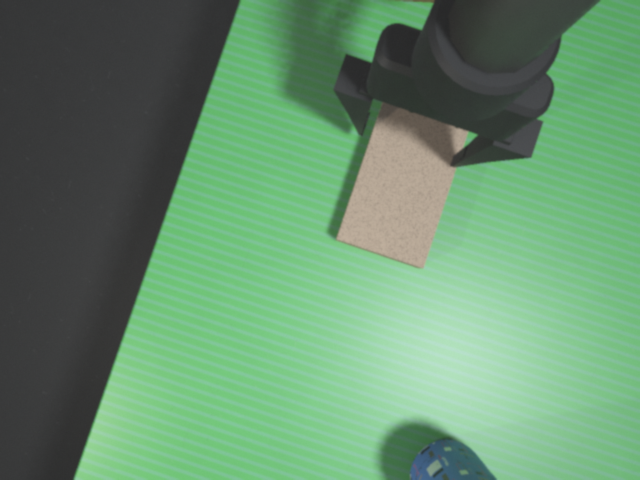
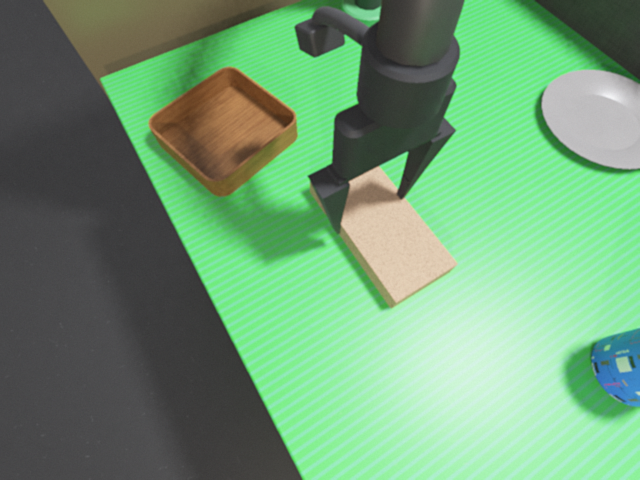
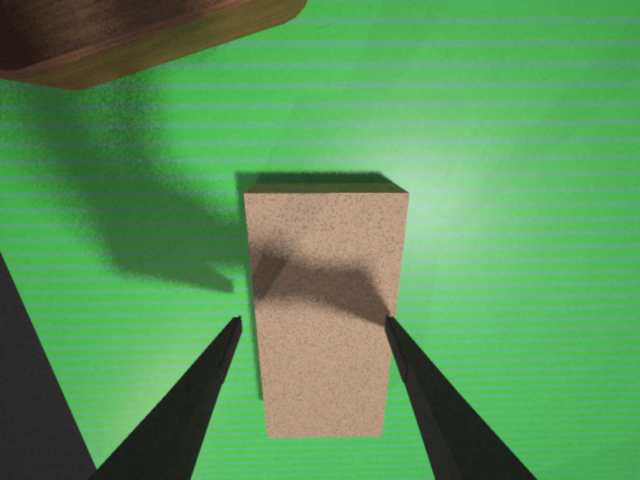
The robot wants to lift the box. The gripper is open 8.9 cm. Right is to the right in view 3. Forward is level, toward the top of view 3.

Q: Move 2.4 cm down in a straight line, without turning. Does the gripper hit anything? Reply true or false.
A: true
